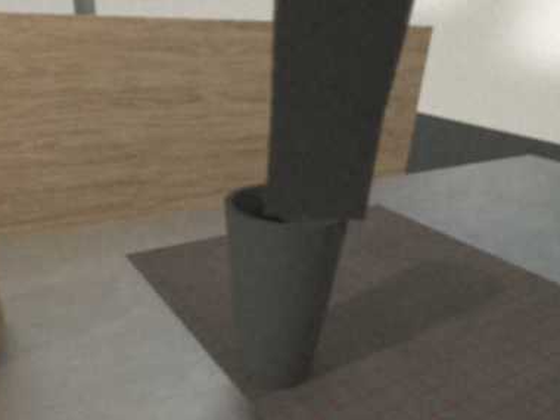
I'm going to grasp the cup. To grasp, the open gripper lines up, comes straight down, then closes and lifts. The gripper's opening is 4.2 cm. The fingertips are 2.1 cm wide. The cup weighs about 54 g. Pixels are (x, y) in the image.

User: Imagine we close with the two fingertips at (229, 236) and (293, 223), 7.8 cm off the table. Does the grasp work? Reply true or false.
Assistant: false
